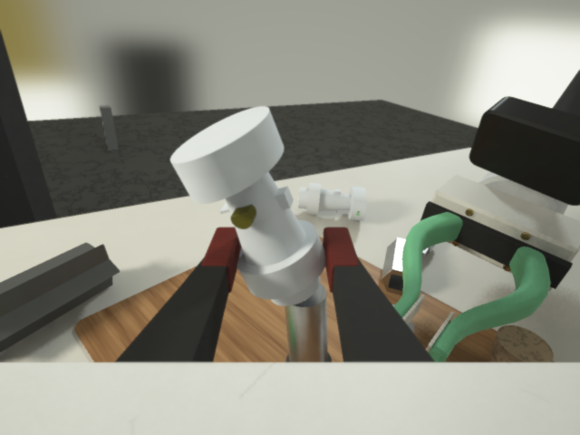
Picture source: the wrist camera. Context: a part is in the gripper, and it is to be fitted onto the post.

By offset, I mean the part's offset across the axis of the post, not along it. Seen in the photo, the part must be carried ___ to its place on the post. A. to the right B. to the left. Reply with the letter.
A

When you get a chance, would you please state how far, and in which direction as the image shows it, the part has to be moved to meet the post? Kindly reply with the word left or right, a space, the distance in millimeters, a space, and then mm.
right 3.9 mm

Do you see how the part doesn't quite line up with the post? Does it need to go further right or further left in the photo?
It needs to go further right.

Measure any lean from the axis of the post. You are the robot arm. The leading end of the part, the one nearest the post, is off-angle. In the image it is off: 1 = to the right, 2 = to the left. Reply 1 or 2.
1

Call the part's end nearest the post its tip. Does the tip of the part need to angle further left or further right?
Further left

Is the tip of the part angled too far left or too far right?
Too far right
